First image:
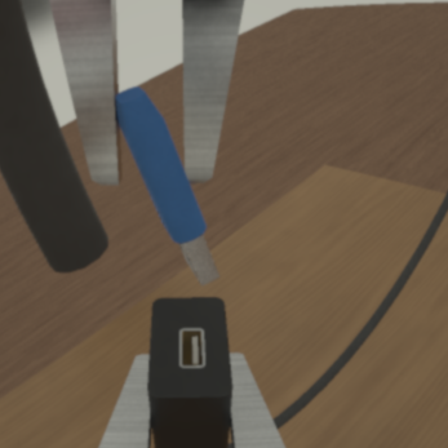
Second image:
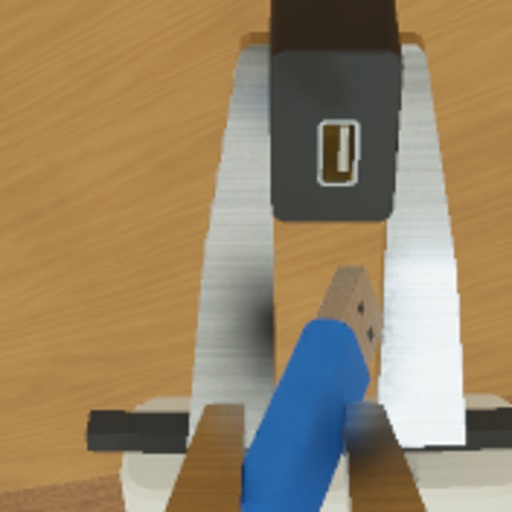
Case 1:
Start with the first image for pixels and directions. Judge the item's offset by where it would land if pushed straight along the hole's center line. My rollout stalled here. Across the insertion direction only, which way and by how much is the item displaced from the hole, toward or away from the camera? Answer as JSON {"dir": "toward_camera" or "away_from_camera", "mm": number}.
{"dir": "toward_camera", "mm": 2.6}
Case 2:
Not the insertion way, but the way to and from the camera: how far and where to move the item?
2.6 mm farther from the camera
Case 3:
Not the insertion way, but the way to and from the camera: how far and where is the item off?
2.6 mm too close to the camera
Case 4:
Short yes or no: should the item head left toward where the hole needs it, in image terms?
Yes
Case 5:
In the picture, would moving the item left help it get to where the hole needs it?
Yes
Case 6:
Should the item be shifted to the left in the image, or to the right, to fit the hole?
It should be shifted to the left.
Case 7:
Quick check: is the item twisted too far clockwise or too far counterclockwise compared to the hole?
counterclockwise
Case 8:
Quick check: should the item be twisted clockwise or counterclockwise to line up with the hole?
clockwise
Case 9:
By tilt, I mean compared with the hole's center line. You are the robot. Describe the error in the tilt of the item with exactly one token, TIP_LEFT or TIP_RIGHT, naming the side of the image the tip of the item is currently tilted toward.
TIP_RIGHT
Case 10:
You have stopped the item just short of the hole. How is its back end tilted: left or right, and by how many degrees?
Left, 18.8°
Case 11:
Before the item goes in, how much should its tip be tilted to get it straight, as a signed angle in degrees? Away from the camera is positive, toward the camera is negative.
+1.8°
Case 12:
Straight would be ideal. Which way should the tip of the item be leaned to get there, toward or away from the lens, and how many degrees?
Away from the lens, 1.8°
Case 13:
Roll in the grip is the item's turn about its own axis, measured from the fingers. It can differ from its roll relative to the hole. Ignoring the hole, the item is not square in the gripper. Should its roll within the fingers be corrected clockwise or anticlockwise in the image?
Clockwise
